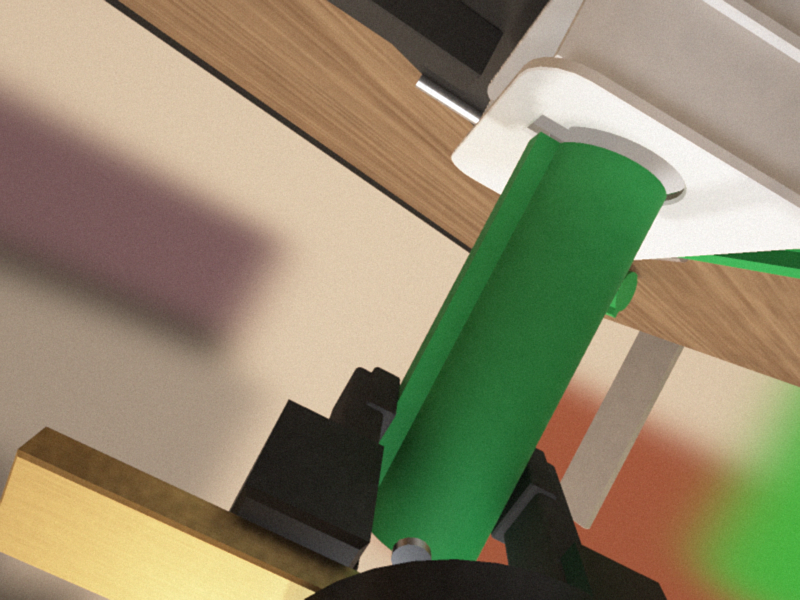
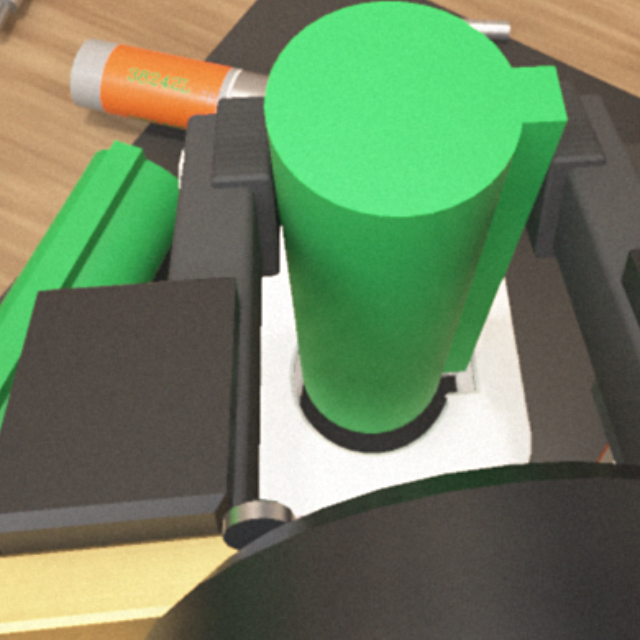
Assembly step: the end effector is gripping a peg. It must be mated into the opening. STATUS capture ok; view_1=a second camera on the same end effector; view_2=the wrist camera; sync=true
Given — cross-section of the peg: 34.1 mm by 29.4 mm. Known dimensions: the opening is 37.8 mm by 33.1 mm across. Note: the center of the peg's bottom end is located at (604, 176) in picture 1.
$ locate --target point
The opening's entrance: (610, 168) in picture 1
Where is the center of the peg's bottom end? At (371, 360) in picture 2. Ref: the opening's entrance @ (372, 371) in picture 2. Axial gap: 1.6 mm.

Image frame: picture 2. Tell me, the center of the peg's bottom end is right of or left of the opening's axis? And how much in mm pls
Left, 0.4 mm

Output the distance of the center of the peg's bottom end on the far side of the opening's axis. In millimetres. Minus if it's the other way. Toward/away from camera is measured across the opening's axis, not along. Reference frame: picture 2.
1.6

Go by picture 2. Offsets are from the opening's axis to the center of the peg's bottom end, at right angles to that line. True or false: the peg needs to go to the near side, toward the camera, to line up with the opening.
True

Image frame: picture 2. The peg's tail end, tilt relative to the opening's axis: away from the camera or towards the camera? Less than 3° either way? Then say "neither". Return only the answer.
neither

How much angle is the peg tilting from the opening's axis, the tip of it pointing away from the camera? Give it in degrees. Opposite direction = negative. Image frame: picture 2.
0
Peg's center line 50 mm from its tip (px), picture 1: (506, 361)
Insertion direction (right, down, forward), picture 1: [0.47, -0.88, 0.01]
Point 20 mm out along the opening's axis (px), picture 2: (375, 339)
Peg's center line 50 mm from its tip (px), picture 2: (380, 265)
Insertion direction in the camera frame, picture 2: [-0.06, 0.52, 0.85]
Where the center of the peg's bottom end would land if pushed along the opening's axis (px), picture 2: (371, 363)
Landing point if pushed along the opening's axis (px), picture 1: (607, 170)
